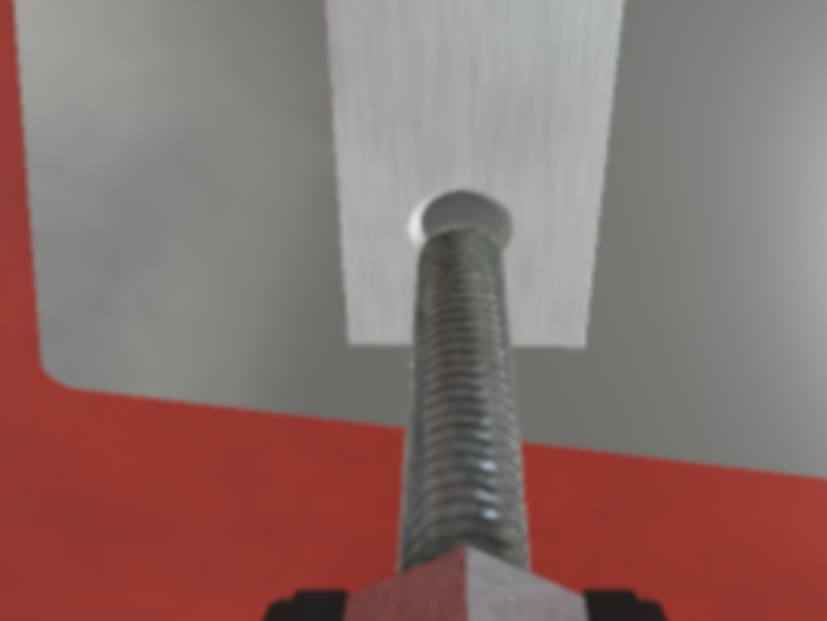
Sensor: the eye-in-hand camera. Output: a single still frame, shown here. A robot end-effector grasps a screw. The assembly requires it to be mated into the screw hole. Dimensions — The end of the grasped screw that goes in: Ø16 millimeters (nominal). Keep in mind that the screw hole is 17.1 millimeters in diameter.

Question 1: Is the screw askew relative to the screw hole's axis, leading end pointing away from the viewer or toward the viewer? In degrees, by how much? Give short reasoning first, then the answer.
If it were straight, the screw would be seen about 41° from end-on
It's seen about 31° from end-on
Its rear end leans 41 - 31 = 10° toward the viewer, so its leading end points away from the viewer
=> 10° away
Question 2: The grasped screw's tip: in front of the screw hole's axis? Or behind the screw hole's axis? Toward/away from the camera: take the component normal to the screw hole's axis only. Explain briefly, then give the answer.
Leading end at [460, 260], screw hole at [461, 229]
Gap along the axis ≈ 19.5 mm
Pushed straight in, it lands at [460, 195]
Its miss has a component of 33.8 px toward the viewer
Scale that way ≈ 3.95 px/mm
Offset = 33.8 / 3.95 = 8.6 mm
=> In front
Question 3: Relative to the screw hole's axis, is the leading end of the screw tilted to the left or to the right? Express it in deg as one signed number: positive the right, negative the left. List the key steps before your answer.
Leading end at [460, 260]
50 mm back along its center line: [462, 448]
If it were straight, that would be at [459, 492]
The difference has a component of 2.5 px to the right
At about 7.22 px/mm, that's 2.5 / 7.22 = 0.3 mm
Its rear end leans asin(0.3 / 50) = 0° that way
=> 0
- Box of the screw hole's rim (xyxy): [419, 195, 503, 261]
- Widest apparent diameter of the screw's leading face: 79 px
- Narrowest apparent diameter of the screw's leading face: 68 px
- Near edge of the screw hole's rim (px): [461, 195]
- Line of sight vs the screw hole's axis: 39°
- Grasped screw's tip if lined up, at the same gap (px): [461, 295]
